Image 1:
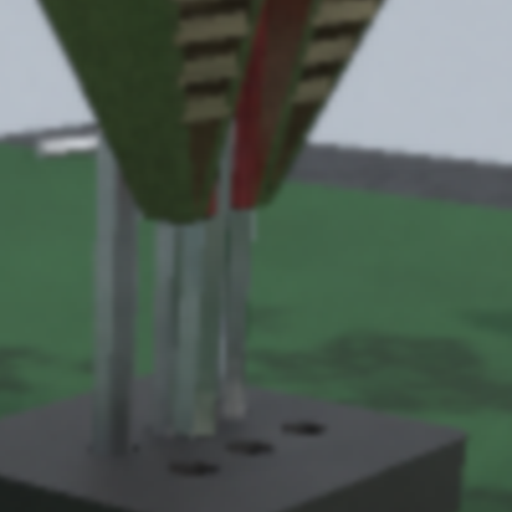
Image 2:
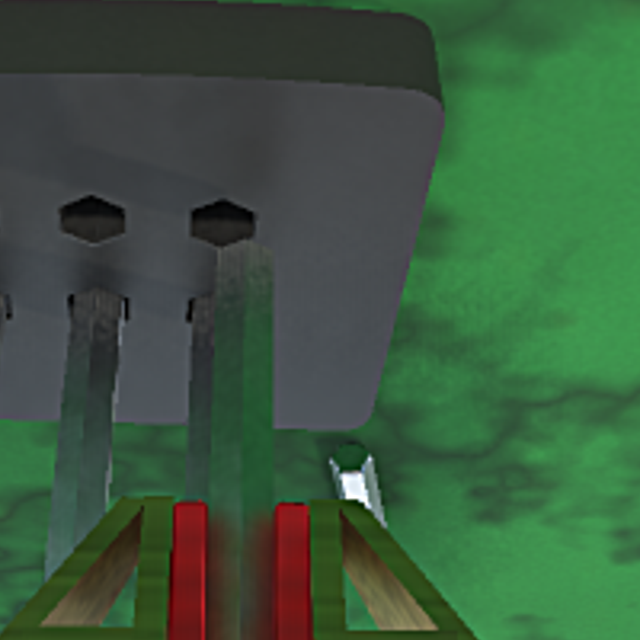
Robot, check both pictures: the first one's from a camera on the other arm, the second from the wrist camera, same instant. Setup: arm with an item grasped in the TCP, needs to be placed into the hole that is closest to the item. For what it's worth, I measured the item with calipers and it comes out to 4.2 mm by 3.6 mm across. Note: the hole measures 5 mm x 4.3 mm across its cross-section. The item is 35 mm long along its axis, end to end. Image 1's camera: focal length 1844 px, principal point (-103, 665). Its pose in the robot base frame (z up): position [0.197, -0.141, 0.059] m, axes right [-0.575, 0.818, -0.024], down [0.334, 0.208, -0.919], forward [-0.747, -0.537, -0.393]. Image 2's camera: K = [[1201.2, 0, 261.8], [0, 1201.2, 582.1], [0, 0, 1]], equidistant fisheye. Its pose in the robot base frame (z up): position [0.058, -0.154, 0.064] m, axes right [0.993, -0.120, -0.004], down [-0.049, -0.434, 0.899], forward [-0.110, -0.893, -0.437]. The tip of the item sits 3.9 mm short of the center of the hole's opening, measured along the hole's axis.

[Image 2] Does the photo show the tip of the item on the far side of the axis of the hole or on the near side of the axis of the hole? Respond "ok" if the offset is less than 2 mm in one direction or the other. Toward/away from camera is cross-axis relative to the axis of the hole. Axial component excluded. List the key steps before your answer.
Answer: Image 2: tip at (245, 257), hole at (222, 225)
Image 1: tip at (194, 432), hole at (192, 468)
Let g be the gap along the axis, d the offset away from image 2's camera, and s the offset to the right in image 2
s ≈ 1.6 mm
In image 2 it looks 2.1 mm out along the axis: 0.73 g + 0.68 d - 0.01 s = 2.1
In image 1 it looks 0.0 mm across the axis (right is positive): -0.82 d - 0.57 s = 0.0
Solving: g = 3.9 mm, d = -1.1 mm
=> ok

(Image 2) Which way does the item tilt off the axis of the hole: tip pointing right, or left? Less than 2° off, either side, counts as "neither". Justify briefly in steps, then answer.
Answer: Tip at (245, 257)
20 mm back along its center line: (241, 521)
If it were straight, that would be at (241, 525)
The difference has a component of 0.2 px left
At about 17.71 px/mm, that's 0.2 / 17.71 = 0.0 mm
Its back end leans asin(0.0 / 20) = 0° that way
=> neither

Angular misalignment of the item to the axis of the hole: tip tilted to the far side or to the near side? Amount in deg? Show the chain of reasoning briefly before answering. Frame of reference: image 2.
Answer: If it were straight, the item would be seen about 49° from end-on
It's seen about 48° from end-on
Its back end leans 49 - 48 = 1° to the near side, so its tip points to the far side
=> Far side, 1°
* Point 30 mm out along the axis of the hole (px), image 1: (206, 134)
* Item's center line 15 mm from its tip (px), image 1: (204, 267)
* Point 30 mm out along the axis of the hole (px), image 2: (210, 630)
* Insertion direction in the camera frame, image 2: [0.00, -0.90, 0.44]
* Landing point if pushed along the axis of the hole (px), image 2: (246, 214)
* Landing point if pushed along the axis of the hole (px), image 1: (193, 474)
